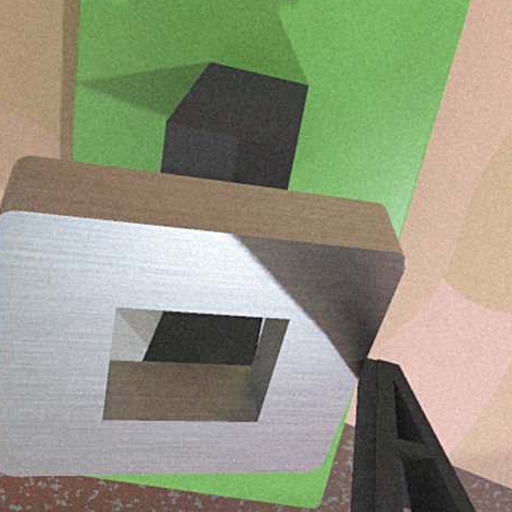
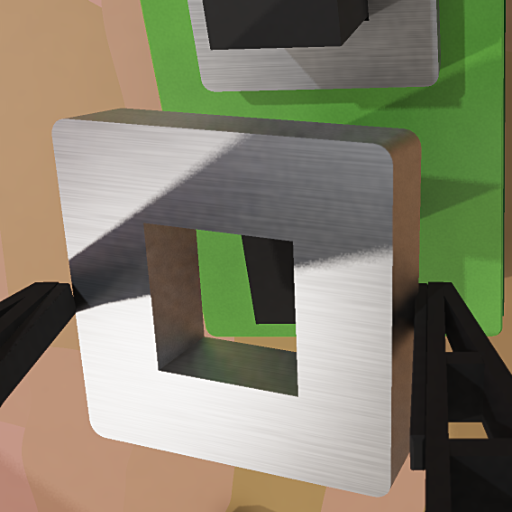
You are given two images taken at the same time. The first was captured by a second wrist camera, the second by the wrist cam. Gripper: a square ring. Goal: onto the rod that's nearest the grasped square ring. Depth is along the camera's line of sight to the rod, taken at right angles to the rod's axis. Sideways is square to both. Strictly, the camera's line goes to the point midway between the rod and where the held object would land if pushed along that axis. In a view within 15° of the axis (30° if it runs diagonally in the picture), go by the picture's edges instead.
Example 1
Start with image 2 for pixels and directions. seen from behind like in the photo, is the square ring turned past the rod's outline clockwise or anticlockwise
clockwise

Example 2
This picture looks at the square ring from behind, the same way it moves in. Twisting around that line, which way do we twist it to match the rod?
Counterclockwise.

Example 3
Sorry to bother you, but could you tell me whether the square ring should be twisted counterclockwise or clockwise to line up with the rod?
Counterclockwise

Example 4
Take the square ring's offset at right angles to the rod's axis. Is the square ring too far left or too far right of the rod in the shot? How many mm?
Left, 6.7 mm

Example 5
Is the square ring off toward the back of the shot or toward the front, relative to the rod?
Toward the front

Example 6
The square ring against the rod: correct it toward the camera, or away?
away

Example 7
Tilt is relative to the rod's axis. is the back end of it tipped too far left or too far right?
left

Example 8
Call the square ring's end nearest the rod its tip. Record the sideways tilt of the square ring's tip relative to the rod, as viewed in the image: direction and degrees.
Right, 15°
